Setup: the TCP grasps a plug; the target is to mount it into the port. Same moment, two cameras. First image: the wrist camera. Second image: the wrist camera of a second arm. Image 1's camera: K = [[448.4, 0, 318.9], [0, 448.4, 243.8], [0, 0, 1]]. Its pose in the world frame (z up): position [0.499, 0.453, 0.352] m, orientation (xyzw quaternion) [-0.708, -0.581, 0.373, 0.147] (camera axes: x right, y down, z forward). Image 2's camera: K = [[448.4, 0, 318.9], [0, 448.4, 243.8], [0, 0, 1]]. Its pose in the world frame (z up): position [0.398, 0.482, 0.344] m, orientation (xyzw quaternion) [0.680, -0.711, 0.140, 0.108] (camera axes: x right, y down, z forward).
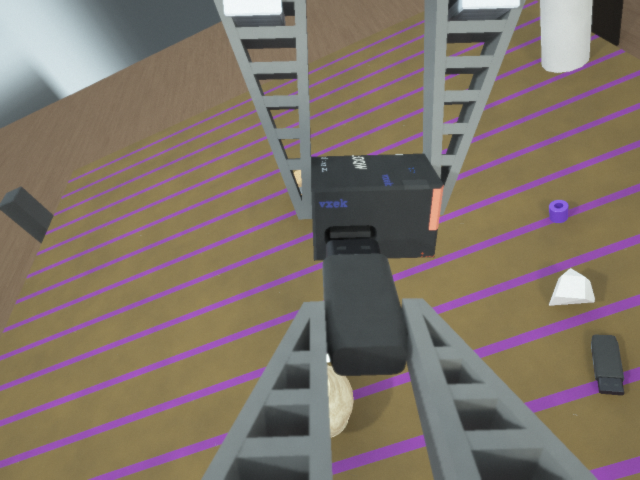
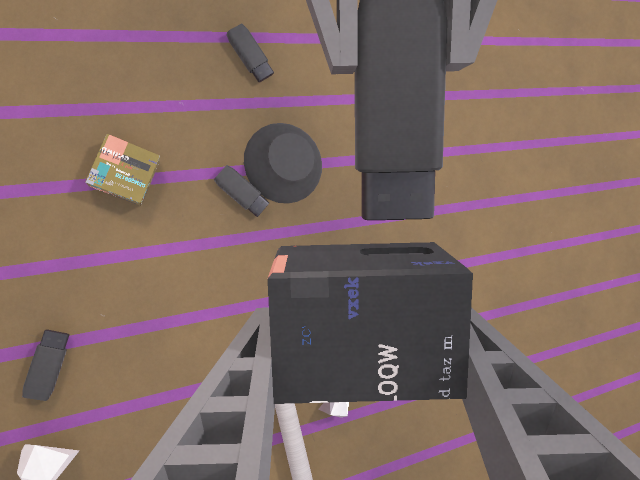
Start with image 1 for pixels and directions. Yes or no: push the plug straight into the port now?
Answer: Yes. It's lined up and straight, so slide it straight in.

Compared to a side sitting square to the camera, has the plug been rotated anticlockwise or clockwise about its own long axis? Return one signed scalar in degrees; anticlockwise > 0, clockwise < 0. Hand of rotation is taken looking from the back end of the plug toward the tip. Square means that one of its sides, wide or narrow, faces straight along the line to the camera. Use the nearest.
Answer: -8

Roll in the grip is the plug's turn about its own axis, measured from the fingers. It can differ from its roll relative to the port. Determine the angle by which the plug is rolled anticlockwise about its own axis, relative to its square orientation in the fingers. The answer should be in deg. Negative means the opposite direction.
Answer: 0
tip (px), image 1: [352, 248]
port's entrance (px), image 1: [350, 235]
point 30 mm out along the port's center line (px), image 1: [359, 294]
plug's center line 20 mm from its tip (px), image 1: [358, 288]
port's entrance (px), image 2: [396, 251]
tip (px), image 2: [397, 217]
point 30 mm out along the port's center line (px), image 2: [398, 113]
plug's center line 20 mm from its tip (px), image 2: [398, 124]
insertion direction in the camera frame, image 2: [0.02, 0.98, 0.21]
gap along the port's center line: 7.7 mm
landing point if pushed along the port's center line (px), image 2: [396, 251]
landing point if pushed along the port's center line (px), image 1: [350, 235]
